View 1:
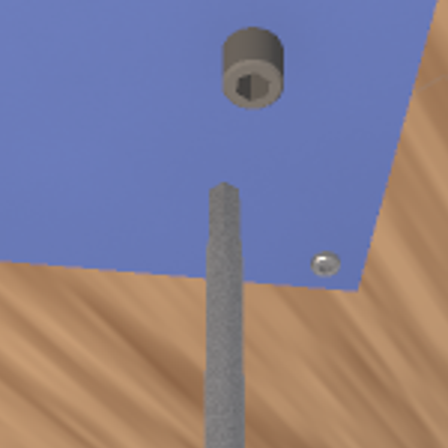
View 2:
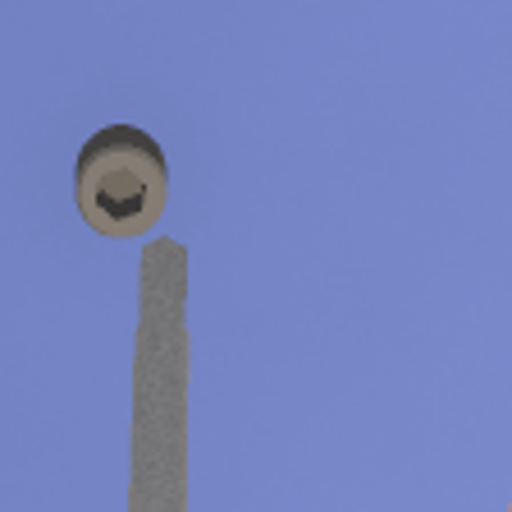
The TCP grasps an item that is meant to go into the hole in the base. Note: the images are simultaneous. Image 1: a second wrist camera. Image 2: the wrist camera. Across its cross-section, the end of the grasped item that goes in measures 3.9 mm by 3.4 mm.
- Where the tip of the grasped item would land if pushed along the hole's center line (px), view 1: x=225, y=92
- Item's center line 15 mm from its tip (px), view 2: x=160, y=379
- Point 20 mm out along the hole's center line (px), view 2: x=119, y=282
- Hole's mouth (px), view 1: x=252, y=87
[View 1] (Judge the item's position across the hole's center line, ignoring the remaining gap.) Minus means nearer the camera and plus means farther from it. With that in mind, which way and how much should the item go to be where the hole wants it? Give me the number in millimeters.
-0.7 mm
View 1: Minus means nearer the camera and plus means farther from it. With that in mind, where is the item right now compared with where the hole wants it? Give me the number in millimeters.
+0.7 mm
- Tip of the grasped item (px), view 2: x=163, y=257
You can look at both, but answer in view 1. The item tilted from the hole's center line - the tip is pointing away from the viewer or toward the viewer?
Away
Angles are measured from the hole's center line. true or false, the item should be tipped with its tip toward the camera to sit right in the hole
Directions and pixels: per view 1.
true
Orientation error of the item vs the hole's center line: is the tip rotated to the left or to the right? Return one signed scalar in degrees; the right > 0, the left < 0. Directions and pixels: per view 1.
-0.5
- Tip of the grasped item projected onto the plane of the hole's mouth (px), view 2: x=161, y=186
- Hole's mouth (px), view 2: x=120, y=194
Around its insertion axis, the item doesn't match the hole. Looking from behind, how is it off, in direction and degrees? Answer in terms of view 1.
Counter-clockwise by 8.9°
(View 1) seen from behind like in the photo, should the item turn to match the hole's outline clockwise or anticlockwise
clockwise
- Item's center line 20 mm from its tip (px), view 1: x=224, y=301
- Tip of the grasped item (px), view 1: x=224, y=195
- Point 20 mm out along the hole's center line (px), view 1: x=253, y=216
